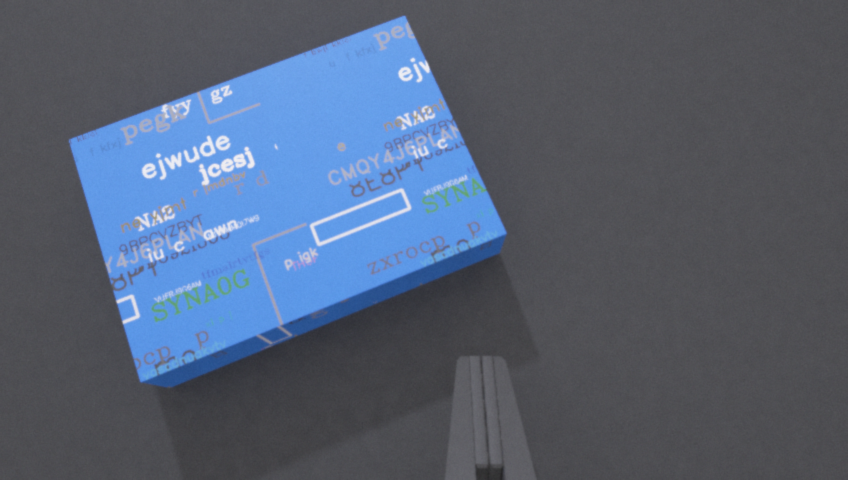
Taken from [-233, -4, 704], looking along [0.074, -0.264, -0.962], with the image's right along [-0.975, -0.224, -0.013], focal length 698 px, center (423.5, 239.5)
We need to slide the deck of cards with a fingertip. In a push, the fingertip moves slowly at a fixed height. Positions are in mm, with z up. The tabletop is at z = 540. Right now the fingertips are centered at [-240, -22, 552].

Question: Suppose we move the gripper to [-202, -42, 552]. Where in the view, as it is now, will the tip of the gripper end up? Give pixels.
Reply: [334, 237]

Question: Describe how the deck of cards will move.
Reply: It slides along with almost no turn.
